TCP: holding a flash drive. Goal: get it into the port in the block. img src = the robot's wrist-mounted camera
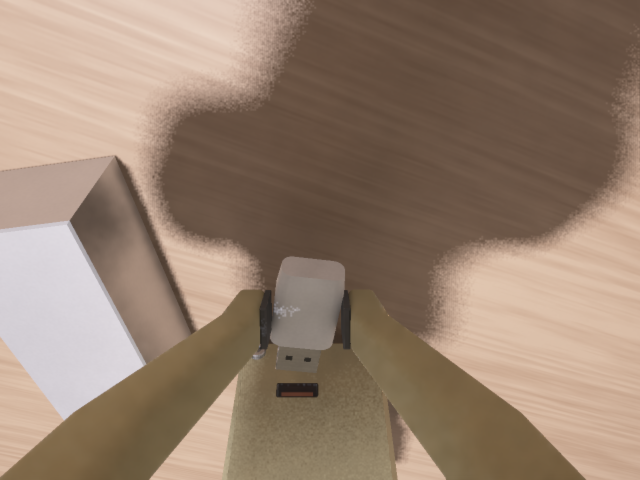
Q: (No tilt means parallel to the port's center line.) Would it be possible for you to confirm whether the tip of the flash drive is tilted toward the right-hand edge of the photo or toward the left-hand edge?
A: It is tilted toward the left-hand edge.
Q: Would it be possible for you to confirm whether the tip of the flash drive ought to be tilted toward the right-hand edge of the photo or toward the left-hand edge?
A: It ought to be tilted toward the right-hand edge.
